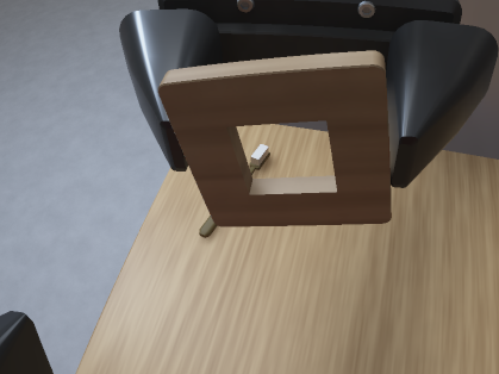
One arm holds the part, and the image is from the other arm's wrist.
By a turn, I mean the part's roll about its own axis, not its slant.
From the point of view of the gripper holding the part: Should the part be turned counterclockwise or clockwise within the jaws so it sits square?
Counterclockwise
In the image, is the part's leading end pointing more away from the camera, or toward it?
Toward
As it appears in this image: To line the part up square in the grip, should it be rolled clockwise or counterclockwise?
Clockwise
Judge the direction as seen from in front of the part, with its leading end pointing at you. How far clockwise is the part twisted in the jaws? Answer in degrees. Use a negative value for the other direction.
-9
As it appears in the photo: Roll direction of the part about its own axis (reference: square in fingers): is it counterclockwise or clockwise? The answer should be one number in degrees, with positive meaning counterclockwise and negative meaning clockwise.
9
